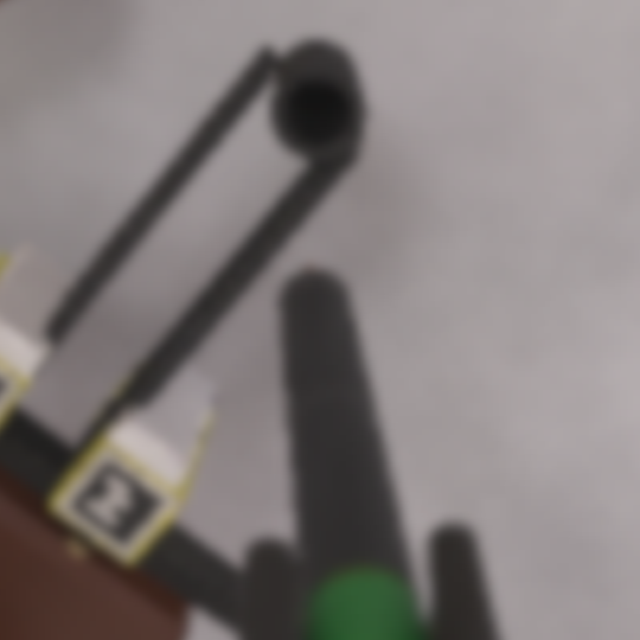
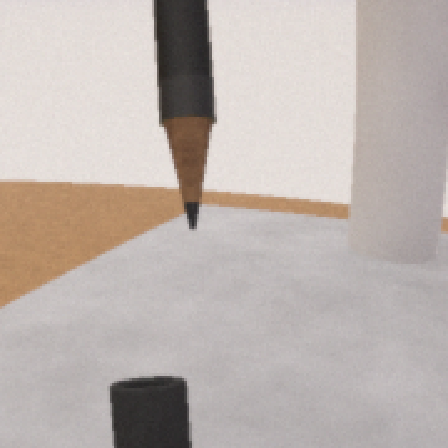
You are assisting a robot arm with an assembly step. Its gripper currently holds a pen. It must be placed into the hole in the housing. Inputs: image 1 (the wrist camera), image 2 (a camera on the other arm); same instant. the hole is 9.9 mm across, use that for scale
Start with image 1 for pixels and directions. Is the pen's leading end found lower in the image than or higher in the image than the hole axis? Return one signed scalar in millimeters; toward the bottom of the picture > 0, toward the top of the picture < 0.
16.7
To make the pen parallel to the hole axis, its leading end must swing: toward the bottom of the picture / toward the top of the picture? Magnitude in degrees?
Down, 2 degrees
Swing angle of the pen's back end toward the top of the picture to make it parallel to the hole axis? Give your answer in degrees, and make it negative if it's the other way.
2
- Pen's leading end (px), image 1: (308, 266)
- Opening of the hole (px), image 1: (318, 113)
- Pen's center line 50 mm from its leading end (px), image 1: (328, 391)
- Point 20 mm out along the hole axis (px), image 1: (319, 134)
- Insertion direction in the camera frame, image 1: [0.01, -0.21, 0.98]
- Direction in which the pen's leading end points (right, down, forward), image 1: [-0.03, -0.24, 0.97]
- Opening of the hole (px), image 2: (147, 382)
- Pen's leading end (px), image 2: (192, 229)
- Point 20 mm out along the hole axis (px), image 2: (138, 273)
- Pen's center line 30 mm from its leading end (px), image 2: (183, 53)
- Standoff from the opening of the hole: 26.2 mm
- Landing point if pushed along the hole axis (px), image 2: (205, 390)
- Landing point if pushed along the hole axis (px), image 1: (308, 225)
